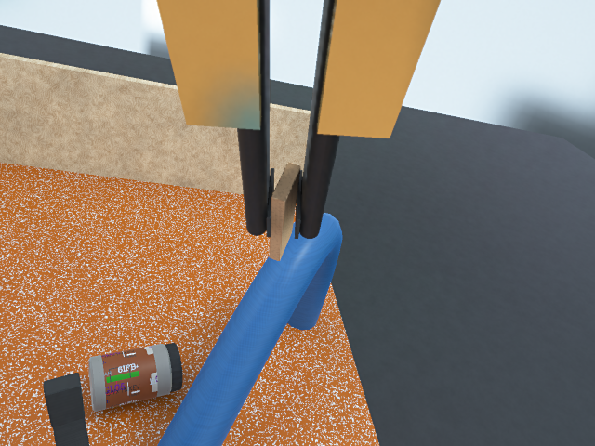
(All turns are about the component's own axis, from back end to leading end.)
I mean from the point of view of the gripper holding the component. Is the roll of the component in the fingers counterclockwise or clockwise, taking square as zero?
Clockwise
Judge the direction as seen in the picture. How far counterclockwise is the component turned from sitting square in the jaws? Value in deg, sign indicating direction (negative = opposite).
-18
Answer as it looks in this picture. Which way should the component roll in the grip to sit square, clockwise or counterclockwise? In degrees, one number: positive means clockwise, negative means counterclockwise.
-18
